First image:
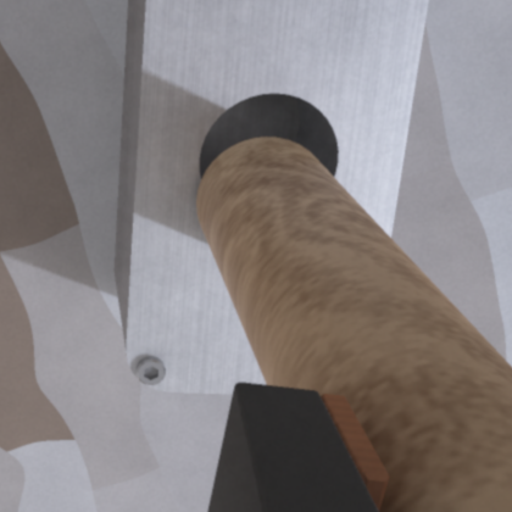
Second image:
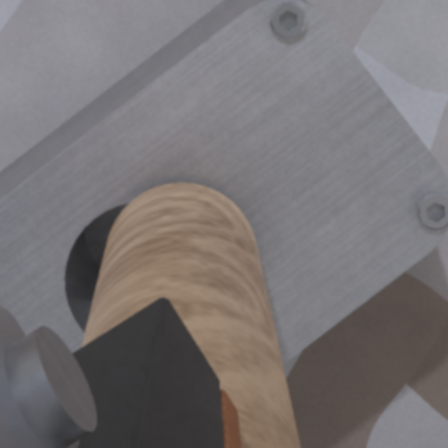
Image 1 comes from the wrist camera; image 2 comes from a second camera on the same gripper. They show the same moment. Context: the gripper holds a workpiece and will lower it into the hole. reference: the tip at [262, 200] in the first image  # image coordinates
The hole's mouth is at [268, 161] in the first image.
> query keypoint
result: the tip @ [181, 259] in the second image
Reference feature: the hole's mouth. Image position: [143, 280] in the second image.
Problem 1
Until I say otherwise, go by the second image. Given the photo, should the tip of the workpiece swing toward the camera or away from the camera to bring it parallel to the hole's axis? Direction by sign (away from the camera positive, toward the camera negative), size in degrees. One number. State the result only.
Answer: -0.4
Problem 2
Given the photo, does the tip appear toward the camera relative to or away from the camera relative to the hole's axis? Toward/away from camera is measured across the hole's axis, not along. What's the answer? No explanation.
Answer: toward
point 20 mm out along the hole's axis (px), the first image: [292, 191]
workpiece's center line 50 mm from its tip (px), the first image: [330, 306]
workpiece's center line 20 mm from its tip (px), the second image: [181, 301]
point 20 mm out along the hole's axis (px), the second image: [136, 326]
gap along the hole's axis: 1.3 mm
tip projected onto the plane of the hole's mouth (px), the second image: [181, 256]
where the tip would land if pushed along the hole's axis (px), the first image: [261, 198]
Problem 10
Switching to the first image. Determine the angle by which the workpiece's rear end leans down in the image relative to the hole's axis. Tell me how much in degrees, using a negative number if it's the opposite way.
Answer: +0.7
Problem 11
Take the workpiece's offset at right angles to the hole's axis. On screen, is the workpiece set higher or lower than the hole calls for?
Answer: lower
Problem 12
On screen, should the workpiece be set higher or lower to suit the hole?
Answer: higher
